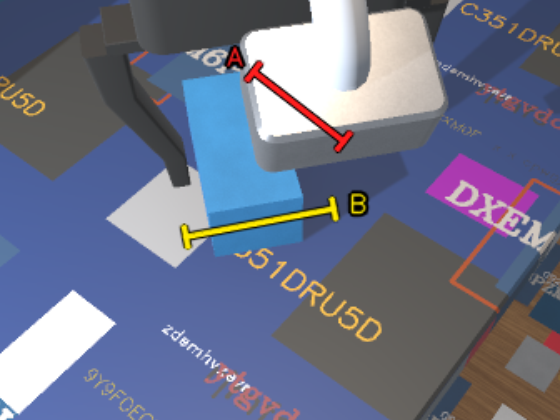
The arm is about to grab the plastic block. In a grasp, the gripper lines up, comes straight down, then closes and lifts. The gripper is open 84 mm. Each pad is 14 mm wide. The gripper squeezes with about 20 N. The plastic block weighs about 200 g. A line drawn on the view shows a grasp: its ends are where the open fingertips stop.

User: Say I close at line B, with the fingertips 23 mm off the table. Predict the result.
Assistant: It's held firmly, and lifts cleanly.
